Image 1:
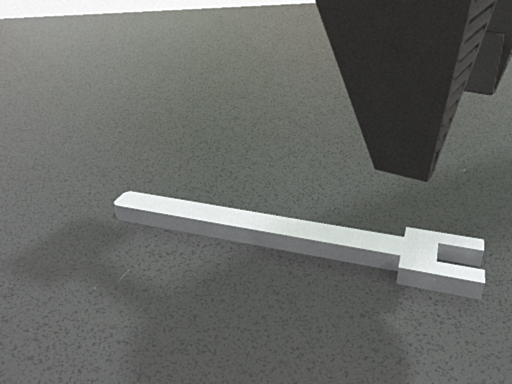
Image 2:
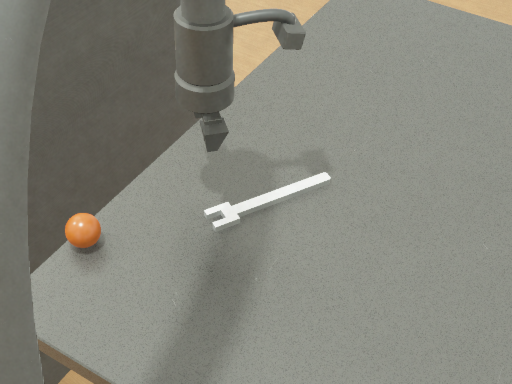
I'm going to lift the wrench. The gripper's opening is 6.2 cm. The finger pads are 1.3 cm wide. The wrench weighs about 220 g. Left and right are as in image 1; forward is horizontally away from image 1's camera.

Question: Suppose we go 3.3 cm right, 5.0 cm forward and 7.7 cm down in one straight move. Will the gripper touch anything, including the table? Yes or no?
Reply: No
